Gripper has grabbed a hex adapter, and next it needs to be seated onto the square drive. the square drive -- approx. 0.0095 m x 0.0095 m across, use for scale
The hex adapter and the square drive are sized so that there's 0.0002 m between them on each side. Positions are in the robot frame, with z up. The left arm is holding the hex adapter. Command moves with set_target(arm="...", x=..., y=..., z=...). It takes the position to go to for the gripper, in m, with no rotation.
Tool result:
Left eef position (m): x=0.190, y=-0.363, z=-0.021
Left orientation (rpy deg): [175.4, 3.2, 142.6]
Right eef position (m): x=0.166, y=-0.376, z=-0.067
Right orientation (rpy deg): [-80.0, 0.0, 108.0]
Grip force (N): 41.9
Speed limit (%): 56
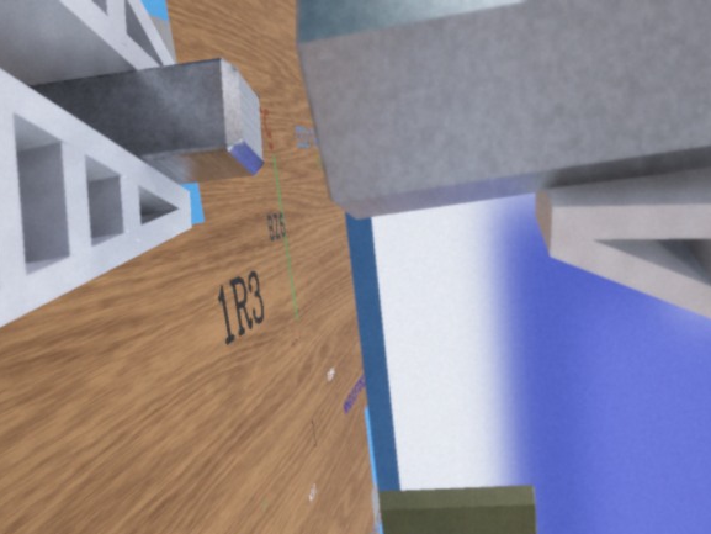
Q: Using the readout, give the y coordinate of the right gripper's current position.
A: -0.376 m
